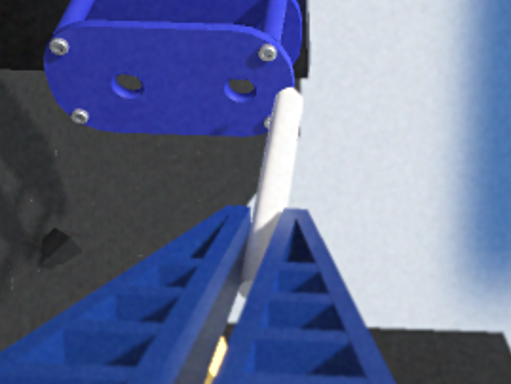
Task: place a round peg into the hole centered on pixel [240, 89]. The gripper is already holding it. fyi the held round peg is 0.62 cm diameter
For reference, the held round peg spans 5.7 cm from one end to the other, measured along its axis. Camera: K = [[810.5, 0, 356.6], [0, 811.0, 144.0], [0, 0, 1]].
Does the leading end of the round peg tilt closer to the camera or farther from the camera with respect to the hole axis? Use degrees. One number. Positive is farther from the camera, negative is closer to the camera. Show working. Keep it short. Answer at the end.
Leading end at [290, 90]
30 mm back along its center line: [274, 183]
If it were straight, that would be at [276, 184]
The difference has a component of 0.7 px closer to the camera
At about 3.44 px/mm, that's 0.7 / 3.44 = 0.2 mm
Its tail end leans asin(0.2 / 30) = 0° that way
Answer: 0

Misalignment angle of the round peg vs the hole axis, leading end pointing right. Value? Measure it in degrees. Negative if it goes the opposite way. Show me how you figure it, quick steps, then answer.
Leading end at [290, 90]
30 mm back along its center line: [274, 183]
If it were straight, that would be at [276, 184]
The difference has a component of 2.1 px left
At about 4.98 px/mm, that's 2.1 / 4.98 = 0.4 mm
Its tail end leans asin(0.4 / 30) = 1° that way, so its leading end points right
Answer: 1

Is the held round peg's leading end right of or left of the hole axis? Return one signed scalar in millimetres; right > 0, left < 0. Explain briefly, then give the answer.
Leading end at [290, 90], hole at [240, 89]
Gap along the axis ≈ 6.3 mm
Pushed straight in, it lands at [292, 73]
Its miss has a component of 48.6 px right
Scale that way ≈ 4.25 px/mm
Offset = 48.6 / 4.25 = 11.4 mm
Answer: 11.4

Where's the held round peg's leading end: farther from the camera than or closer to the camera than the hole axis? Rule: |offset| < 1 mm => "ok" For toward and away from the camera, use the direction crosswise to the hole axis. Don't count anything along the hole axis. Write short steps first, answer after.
Leading end at [290, 90], hole at [240, 89]
Gap along the axis ≈ 6.3 mm
Pushed straight in, it lands at [292, 73]
Its miss has a component of 26.2 px closer to the camera
Scale that way ≈ 3.27 px/mm
Offset = 26.2 / 3.27 = 8.0 mm
Answer: closer

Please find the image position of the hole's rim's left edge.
[226, 87]

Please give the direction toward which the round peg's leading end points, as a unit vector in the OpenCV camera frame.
[0.05, -0.67, 0.74]

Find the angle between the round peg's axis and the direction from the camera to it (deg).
39°

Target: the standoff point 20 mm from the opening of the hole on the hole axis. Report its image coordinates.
[227, 146]
